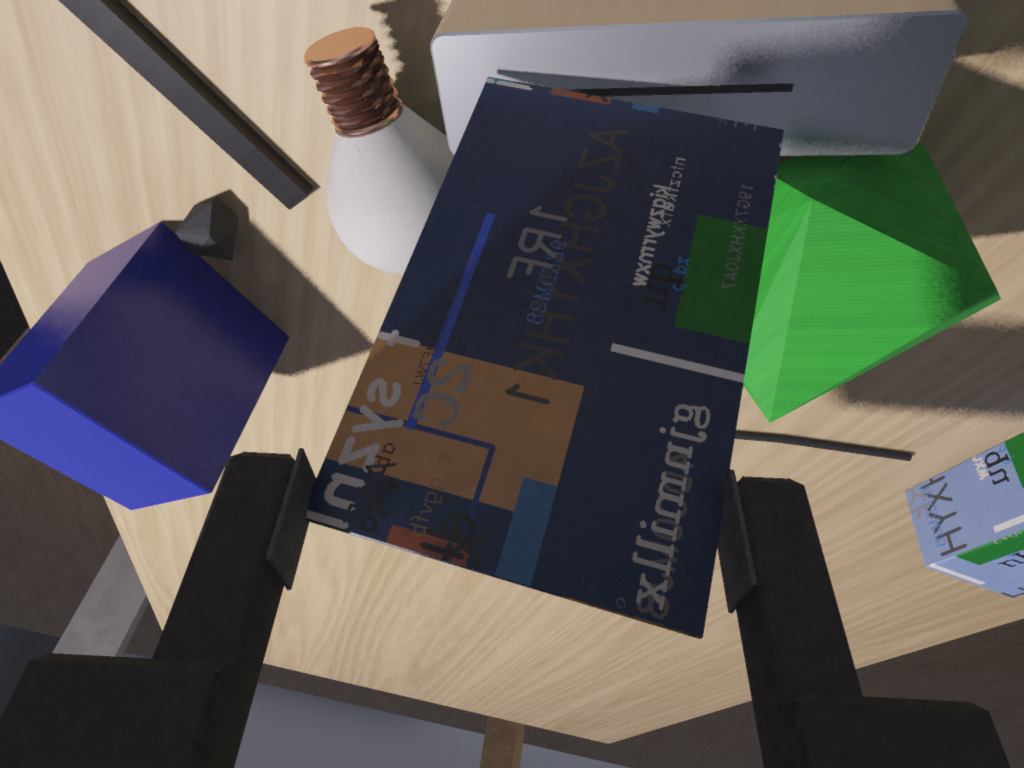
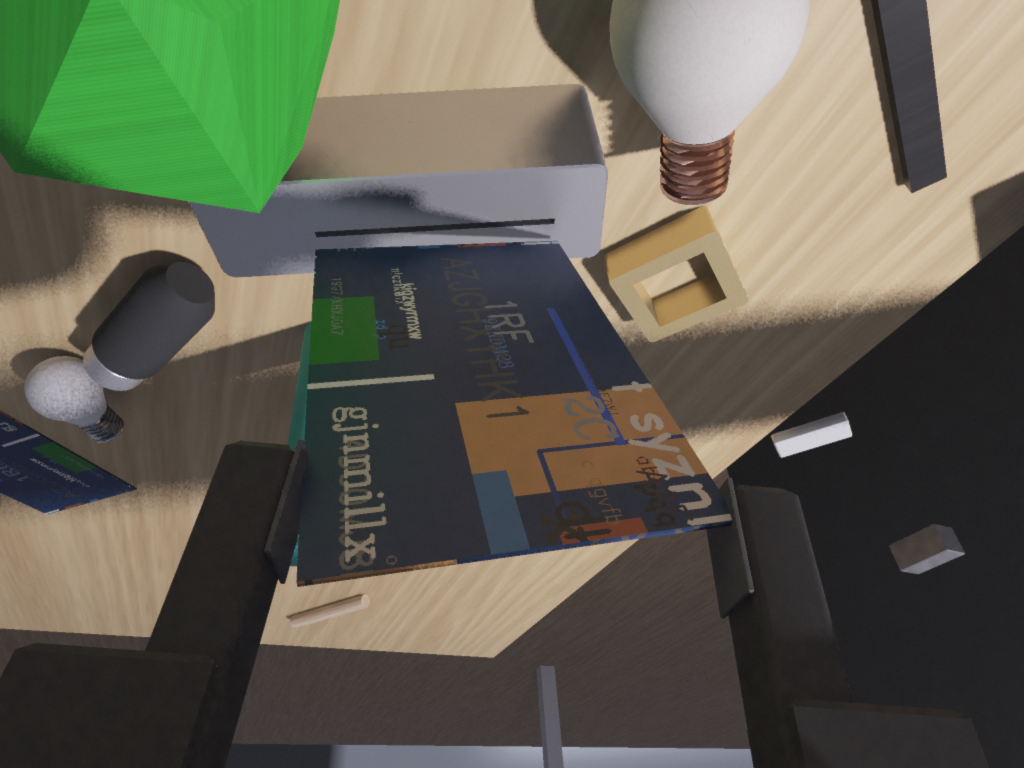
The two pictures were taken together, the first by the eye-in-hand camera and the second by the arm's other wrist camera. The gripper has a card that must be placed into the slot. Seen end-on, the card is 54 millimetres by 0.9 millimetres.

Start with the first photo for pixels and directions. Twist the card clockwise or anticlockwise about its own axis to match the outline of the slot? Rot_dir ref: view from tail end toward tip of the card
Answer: Anticlockwise
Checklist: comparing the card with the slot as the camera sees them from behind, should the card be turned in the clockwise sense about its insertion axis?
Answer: No
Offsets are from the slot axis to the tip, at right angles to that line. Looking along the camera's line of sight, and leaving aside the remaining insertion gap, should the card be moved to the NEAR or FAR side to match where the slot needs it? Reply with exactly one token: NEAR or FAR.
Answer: FAR
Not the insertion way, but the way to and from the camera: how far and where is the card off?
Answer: 0.7 mm too close to the camera
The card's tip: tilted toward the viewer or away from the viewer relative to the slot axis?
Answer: Toward
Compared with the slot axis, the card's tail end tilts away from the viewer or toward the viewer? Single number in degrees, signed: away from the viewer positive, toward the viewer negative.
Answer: 13.7
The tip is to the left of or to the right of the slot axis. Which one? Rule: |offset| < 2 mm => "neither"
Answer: neither
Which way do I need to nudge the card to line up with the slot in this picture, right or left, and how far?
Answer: Right, 1.3 mm
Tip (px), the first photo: x=630, y=103
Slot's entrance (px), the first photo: x=638, y=91
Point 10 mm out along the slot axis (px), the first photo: x=637, y=119
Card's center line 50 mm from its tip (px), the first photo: x=561, y=338
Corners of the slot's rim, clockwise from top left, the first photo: x=498, y=91, x=789, y=83, x=787, y=91, x=499, y=99
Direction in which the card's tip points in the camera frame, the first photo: [0.28, -0.88, 0.39]
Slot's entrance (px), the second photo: x=435, y=227
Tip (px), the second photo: x=441, y=246
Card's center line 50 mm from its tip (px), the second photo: x=480, y=376
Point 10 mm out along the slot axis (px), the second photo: x=434, y=256
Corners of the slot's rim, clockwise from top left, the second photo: x=318, y=231, x=551, y=218, x=551, y=224, x=319, y=237
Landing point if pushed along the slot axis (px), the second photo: x=441, y=230
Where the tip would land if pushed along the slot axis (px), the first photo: x=631, y=88
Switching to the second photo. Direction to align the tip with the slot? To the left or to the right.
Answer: Left
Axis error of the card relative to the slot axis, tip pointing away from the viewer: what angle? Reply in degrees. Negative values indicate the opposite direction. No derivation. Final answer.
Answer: 14.8
